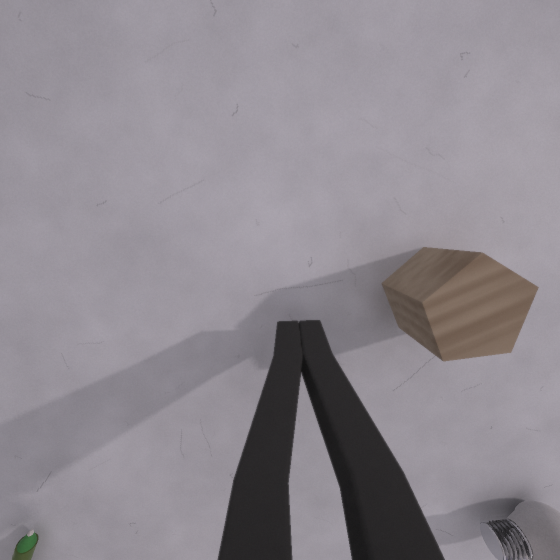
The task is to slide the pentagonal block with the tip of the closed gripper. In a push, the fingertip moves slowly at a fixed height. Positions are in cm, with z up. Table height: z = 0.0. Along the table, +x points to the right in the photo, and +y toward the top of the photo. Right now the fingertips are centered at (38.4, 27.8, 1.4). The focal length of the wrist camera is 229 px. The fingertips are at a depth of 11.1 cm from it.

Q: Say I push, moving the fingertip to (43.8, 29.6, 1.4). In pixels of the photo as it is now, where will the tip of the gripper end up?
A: (411, 295)

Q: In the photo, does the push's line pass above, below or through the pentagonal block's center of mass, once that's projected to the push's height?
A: Above it

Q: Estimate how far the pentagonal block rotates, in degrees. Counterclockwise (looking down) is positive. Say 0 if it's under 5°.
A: -7

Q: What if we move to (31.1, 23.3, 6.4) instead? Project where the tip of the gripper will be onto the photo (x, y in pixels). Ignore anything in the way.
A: (72, 544)

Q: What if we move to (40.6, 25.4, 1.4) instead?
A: (340, 376)
